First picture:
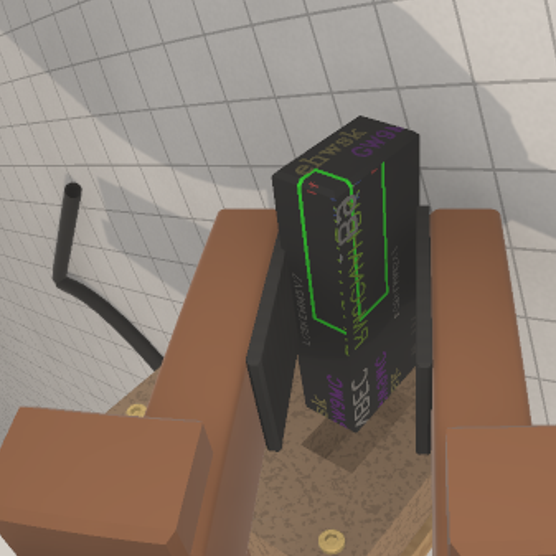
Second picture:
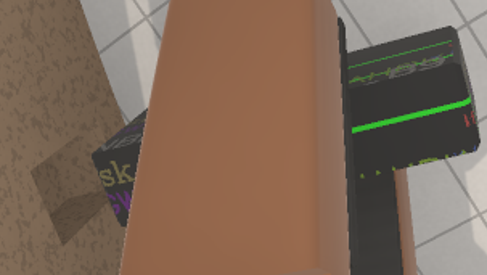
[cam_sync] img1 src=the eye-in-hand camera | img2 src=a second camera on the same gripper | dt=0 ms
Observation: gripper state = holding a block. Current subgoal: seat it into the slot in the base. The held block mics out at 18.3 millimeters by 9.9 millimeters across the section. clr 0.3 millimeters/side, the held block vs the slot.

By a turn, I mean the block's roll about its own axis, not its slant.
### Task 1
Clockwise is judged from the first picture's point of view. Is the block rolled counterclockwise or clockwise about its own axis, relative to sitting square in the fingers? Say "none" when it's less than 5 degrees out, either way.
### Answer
Clockwise
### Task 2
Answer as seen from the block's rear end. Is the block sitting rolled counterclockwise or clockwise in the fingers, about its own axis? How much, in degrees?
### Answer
32 degrees clockwise
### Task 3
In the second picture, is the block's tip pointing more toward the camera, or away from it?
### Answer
Away
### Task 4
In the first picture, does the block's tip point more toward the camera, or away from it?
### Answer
Away
